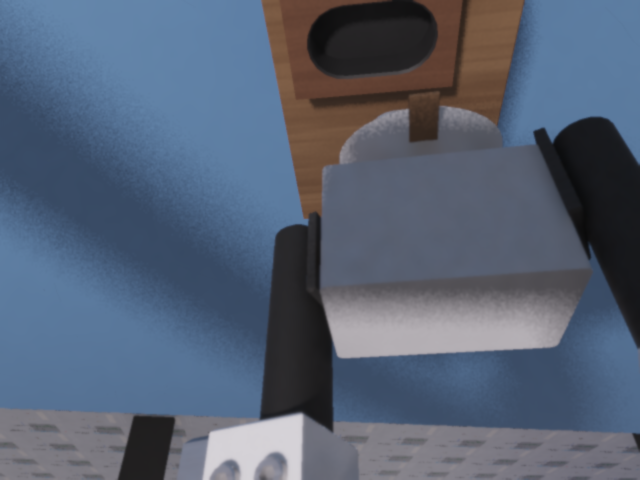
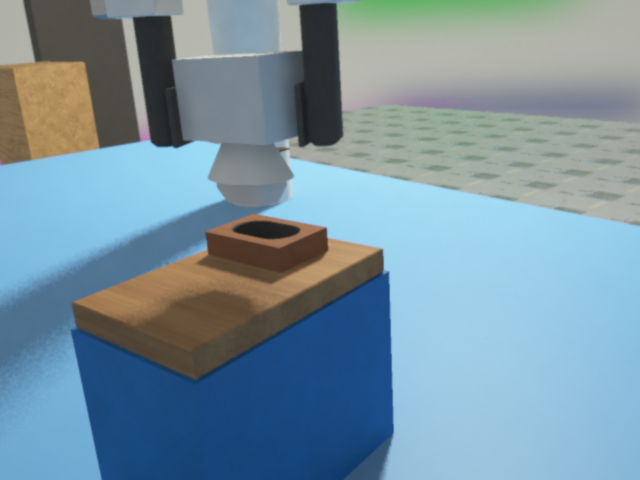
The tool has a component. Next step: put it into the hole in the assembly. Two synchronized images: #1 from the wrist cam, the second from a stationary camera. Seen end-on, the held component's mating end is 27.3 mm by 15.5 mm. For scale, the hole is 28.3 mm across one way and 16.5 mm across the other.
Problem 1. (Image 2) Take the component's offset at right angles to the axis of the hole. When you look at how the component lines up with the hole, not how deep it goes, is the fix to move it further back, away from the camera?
Yes
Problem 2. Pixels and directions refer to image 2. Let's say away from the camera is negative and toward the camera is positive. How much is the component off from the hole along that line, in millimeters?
+15.2 mm
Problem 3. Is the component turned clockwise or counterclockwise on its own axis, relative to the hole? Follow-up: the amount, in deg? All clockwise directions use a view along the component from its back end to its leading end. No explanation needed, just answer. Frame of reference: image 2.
3° counterclockwise
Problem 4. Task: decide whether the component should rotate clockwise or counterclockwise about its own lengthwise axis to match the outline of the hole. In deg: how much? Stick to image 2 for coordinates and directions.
3° clockwise
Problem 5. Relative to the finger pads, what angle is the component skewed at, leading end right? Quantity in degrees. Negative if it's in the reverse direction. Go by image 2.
1
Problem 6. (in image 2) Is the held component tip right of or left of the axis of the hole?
left
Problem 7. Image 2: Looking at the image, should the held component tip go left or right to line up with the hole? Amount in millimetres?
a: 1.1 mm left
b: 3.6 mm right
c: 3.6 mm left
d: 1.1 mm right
b
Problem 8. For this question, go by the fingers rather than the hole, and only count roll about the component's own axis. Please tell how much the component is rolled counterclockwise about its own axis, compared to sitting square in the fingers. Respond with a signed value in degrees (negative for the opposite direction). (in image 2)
-20
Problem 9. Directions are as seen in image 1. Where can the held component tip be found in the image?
[415, 130]
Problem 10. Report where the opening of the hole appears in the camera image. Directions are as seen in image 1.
[371, 42]
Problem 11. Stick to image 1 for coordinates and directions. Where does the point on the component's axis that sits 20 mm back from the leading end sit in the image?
[426, 193]
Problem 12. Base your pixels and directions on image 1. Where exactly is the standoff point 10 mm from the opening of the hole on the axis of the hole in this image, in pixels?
[374, 65]
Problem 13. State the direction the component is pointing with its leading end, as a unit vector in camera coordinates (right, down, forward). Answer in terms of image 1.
[0.02, -0.77, 0.64]
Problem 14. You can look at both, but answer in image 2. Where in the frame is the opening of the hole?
[265, 229]
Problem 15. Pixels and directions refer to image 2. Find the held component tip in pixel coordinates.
[252, 199]
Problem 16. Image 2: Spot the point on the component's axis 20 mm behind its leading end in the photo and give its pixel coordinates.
[246, 142]
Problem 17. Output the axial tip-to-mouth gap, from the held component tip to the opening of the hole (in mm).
15.8
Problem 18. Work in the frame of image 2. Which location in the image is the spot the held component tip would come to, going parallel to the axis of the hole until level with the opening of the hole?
[257, 242]
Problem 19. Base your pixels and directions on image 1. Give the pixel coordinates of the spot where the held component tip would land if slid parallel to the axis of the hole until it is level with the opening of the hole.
[407, 89]
